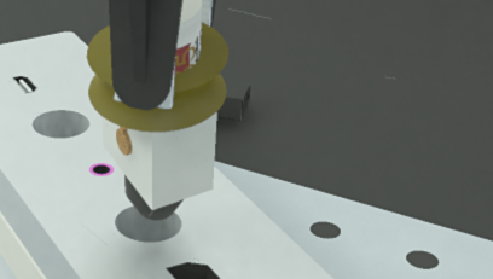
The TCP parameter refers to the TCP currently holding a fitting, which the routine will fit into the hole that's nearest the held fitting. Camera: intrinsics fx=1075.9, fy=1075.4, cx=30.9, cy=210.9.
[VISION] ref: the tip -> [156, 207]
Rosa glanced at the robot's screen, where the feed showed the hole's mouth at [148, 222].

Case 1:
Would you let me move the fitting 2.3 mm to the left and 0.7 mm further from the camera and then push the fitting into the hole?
Not yet. Swing the fitting's tail end 8.6° further from the camera, pivoting on its tip. Then make that move, and push it straight in.

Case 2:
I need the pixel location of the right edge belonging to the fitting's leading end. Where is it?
[175, 208]

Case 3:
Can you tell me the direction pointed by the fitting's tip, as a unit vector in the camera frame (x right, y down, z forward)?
[0.07, 0.74, 0.67]

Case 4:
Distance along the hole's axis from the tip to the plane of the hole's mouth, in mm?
6.5 mm

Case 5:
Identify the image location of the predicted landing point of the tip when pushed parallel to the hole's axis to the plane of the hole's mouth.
[155, 224]

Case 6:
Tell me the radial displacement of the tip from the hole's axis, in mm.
2.5
